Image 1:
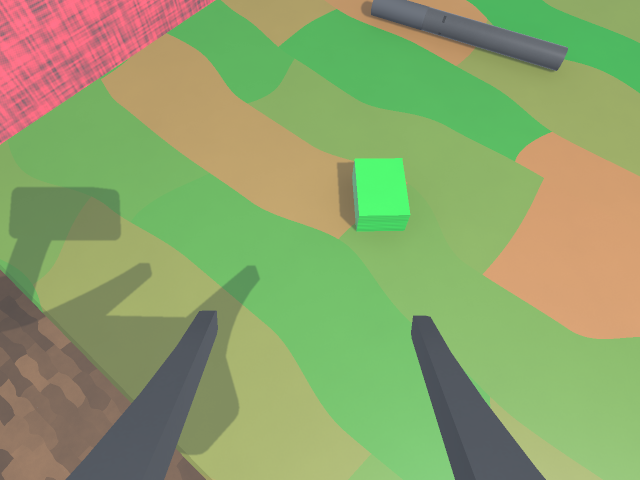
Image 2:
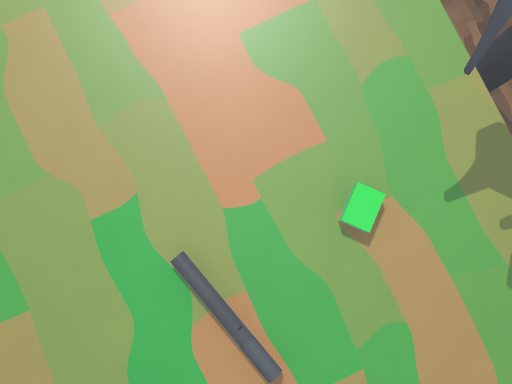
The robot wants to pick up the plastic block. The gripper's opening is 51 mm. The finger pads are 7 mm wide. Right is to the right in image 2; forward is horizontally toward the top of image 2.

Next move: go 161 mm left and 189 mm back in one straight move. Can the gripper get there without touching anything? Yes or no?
Yes
